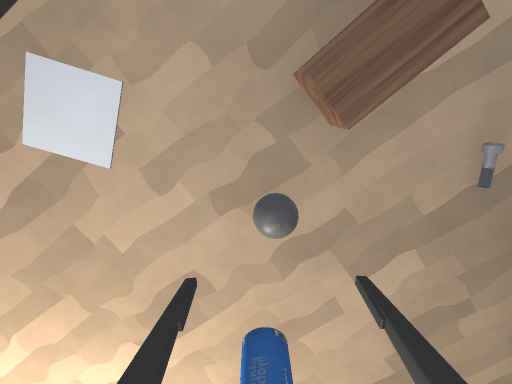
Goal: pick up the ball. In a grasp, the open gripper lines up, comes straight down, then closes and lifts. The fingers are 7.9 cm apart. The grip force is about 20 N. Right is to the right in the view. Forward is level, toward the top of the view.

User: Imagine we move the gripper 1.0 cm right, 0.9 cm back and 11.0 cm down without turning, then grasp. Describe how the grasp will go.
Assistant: It's held firmly, and lifts cleanly.
